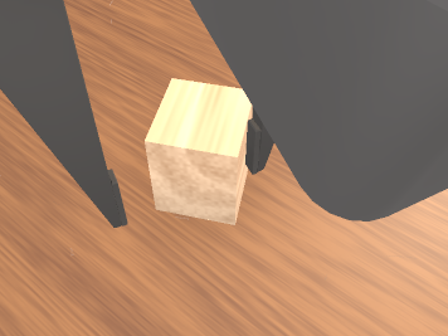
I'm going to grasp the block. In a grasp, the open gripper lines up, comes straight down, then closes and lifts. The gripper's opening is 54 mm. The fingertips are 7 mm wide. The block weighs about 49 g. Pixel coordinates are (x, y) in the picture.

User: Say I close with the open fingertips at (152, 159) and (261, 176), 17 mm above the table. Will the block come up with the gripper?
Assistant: Yes
